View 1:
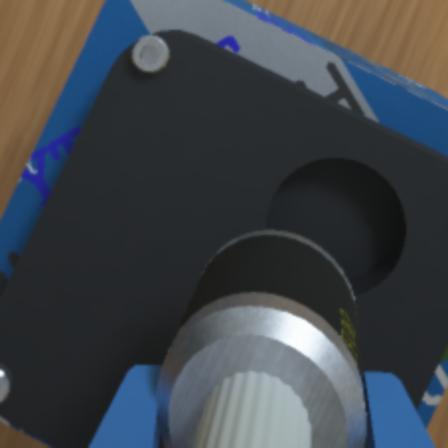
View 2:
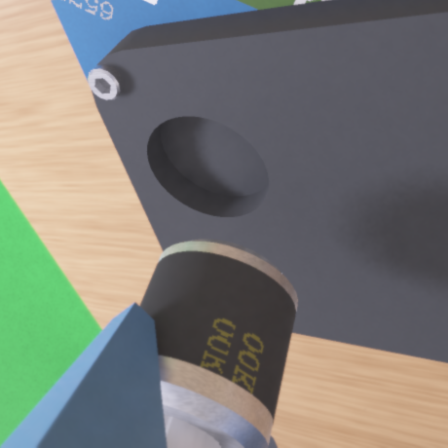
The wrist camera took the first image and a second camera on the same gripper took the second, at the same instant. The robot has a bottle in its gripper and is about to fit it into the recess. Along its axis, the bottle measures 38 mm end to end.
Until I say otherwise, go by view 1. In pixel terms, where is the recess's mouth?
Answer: (335, 227)
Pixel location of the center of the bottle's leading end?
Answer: (275, 304)
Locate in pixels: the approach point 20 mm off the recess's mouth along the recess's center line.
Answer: (355, 283)
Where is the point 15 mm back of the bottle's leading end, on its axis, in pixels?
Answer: (265, 365)
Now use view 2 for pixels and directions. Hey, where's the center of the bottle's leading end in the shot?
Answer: (228, 274)
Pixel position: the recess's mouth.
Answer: (205, 169)
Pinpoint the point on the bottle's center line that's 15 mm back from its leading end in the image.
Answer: (202, 359)
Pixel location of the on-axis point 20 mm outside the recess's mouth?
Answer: (160, 247)
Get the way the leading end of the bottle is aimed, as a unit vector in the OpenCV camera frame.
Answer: [0.35, -0.70, 0.62]
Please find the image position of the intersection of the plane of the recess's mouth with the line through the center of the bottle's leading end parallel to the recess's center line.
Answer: (259, 204)
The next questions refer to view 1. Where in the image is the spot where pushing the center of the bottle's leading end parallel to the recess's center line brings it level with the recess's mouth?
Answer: (271, 253)
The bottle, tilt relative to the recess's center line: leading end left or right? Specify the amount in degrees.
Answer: 7° right
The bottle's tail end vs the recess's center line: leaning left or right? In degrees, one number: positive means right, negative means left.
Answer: -7
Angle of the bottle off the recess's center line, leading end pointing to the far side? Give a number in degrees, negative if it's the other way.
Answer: 2
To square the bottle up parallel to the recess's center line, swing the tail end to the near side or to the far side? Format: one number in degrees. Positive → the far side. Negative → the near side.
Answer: 2
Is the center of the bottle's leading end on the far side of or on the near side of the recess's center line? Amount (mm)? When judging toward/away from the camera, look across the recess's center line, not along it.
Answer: 2.2 mm to the far side
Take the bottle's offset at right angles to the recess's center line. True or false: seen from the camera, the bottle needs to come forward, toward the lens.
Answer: True
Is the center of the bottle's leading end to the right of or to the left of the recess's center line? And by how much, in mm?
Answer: 11.9 mm left
